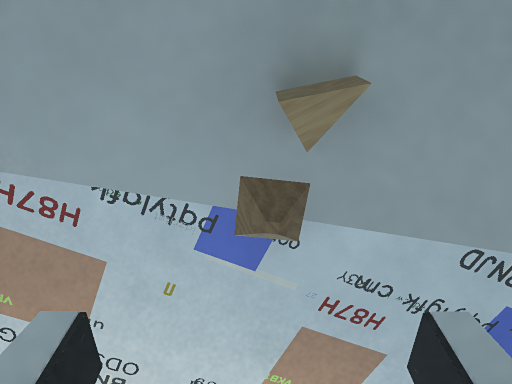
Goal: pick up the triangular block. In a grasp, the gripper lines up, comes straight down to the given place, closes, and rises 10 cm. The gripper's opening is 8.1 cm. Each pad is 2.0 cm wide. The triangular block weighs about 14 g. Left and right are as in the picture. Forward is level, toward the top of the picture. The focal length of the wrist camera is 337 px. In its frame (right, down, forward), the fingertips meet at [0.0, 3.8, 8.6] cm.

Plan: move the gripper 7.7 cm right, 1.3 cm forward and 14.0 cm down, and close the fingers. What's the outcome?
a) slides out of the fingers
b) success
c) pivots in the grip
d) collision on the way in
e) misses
d
